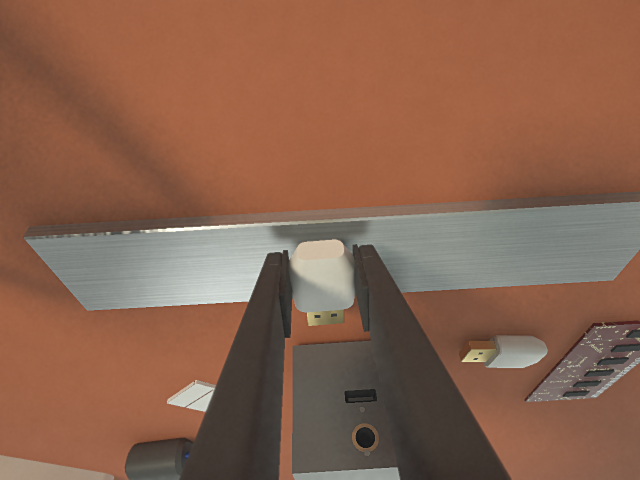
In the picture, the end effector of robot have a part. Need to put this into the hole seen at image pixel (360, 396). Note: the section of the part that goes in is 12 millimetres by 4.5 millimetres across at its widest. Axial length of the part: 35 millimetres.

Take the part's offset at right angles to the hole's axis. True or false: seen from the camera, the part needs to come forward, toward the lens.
True

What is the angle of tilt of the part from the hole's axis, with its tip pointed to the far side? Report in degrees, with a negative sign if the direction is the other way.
0.0

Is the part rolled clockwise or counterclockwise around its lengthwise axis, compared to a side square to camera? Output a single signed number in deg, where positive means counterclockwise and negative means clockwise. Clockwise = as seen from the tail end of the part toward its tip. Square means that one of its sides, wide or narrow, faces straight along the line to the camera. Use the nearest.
0.0

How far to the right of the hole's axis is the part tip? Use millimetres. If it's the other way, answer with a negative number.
-12.0

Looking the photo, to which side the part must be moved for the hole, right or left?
Right
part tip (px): (325, 318)
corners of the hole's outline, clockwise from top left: (344, 390), (375, 388), (377, 401), (345, 403)
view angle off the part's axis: 30.8°
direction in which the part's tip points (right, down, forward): [0.05, 0.67, 0.74]
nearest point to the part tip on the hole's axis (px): (363, 347)
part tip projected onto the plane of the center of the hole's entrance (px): (330, 370)
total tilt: 0.0°
